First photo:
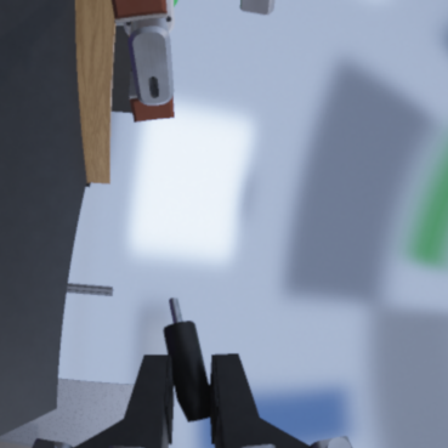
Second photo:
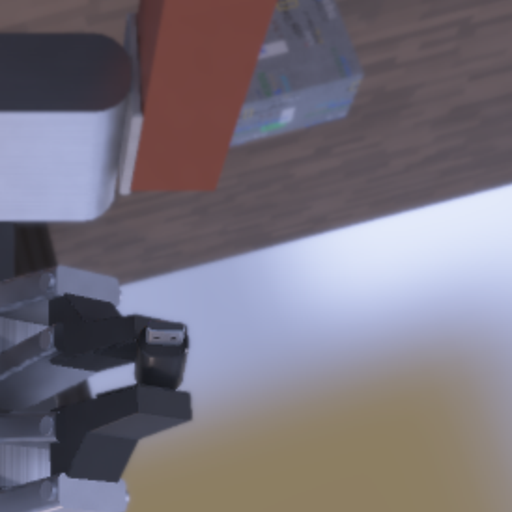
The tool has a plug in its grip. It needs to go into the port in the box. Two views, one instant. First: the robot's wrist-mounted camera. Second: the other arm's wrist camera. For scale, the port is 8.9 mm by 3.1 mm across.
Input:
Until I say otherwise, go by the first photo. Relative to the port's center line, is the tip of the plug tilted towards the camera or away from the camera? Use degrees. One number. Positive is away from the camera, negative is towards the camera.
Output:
-1.3
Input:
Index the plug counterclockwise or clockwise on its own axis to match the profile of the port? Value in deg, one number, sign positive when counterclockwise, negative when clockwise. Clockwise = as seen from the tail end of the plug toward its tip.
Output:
-2.9
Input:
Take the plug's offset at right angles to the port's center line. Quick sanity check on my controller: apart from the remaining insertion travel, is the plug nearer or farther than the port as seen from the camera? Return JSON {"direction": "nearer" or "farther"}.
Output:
{"direction": "farther"}
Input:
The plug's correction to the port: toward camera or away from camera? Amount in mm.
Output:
Toward camera, 24 mm.
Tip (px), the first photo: (174, 302)
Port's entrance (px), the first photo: (153, 87)
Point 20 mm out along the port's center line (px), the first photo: (155, 117)
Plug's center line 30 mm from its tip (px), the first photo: (197, 414)
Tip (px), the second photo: (166, 326)
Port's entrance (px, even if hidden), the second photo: (62, 187)
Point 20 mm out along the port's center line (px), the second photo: (59, 236)
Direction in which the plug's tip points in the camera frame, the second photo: [-0.03, -0.58, -0.81]
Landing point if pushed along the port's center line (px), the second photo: (209, 190)
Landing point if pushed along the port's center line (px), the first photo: (161, 140)
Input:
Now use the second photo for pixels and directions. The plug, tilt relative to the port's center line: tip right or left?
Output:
Left
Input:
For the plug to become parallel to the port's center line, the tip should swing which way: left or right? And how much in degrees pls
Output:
Right, 3.0°
